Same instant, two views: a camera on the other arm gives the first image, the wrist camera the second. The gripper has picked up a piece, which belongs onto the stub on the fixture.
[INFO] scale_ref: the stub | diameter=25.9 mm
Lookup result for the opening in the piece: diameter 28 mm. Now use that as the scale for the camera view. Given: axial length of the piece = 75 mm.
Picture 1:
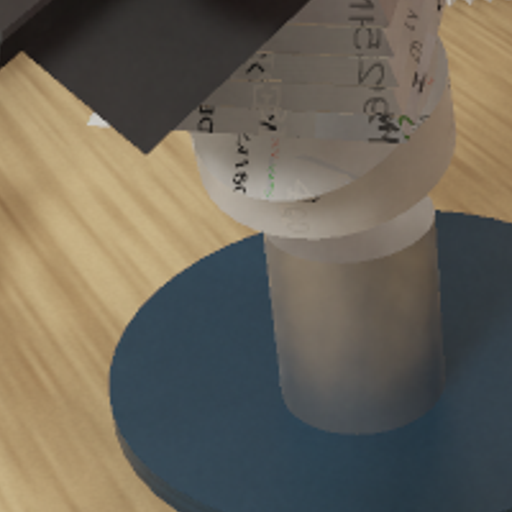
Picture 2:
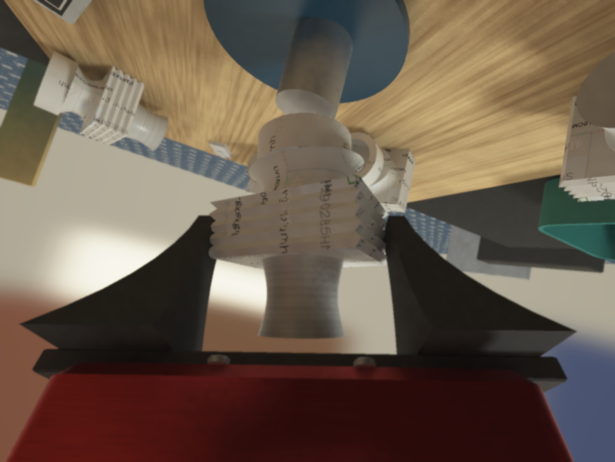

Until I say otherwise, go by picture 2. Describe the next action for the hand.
Tilt the piece's rear end 12° left and 9° away from the camera, pivoting on its leading end. Move the piece 3 mm left. Then slide it straight on.
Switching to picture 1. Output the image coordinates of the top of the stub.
[348, 215]
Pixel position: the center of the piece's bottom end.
[326, 144]
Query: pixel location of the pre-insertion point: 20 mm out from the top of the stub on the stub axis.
[338, 97]
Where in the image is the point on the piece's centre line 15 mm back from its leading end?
[311, 67]
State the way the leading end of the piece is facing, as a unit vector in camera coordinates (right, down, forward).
[0.15, 0.72, 0.68]
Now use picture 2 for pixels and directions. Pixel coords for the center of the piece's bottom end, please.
[304, 140]
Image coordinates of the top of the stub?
[305, 108]
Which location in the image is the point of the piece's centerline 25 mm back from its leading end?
[303, 198]
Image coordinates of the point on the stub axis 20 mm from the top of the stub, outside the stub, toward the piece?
[293, 153]
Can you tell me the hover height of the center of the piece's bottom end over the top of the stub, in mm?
14 mm
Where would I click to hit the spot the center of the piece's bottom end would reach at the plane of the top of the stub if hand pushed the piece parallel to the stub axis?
[312, 110]
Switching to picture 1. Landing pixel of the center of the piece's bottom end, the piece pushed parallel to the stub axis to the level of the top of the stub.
[334, 224]
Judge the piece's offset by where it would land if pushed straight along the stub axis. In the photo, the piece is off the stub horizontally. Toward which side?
The left side
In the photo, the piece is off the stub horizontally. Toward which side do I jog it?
The right side
